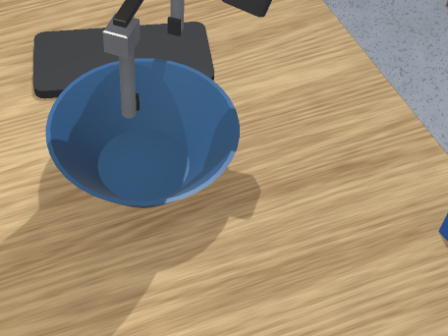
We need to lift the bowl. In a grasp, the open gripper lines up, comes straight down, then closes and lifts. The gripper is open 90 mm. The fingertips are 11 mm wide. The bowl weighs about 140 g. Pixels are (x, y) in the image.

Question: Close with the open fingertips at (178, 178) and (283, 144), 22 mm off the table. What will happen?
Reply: It swings in the fingers, since they grip too far from its center of mass.
